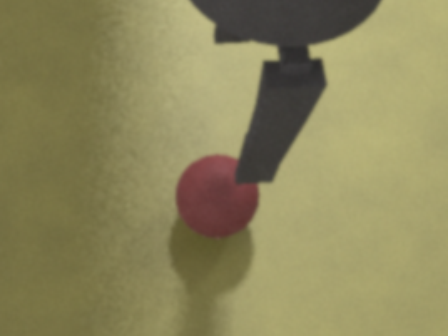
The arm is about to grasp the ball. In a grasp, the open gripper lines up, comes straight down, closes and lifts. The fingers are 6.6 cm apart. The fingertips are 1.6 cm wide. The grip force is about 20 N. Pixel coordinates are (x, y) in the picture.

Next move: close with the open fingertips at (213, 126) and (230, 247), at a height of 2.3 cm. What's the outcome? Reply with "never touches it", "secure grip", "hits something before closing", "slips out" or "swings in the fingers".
secure grip
